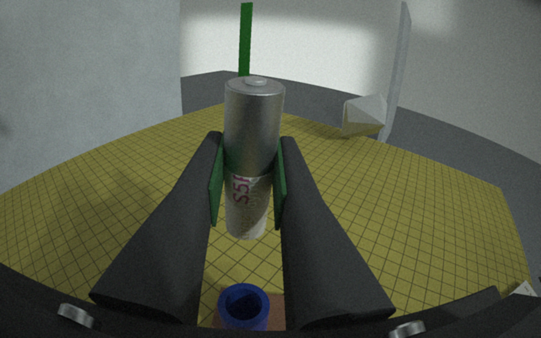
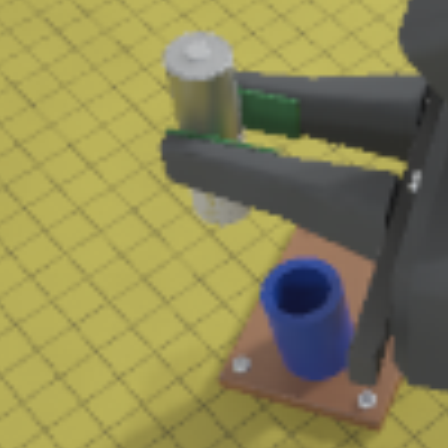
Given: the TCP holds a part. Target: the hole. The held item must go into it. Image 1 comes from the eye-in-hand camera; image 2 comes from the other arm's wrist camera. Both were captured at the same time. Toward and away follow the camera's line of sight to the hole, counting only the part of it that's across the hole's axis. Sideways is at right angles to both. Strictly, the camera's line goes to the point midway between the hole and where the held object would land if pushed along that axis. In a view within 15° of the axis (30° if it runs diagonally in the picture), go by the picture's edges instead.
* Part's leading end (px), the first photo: (245, 224)
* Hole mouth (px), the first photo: (243, 304)
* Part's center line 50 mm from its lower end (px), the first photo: (255, 83)
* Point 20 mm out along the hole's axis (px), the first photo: (242, 279)
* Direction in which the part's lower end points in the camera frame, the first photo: [-0.10, 0.80, 0.60]
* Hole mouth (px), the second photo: (301, 290)
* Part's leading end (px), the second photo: (223, 203)
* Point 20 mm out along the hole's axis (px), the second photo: (287, 247)
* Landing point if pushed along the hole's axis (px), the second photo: (253, 281)
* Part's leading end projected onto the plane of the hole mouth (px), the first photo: (246, 278)

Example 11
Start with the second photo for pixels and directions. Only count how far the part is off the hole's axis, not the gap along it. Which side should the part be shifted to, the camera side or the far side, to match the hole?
The camera side, 7.8 mm.

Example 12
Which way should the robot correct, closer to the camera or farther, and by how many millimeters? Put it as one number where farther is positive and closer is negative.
-7.8 mm

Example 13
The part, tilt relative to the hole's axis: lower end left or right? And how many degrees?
Left, 7°

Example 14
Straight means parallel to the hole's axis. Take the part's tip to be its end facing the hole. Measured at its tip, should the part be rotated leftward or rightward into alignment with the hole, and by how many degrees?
Rightward, 7°

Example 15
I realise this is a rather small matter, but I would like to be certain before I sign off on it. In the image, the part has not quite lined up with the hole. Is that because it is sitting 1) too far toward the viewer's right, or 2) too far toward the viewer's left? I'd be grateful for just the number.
2

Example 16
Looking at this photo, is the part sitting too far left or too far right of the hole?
It's sitting too far left.

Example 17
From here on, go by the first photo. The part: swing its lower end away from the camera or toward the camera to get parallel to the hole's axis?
Toward

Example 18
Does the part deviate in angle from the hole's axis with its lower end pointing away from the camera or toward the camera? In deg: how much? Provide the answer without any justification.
Away, 6°
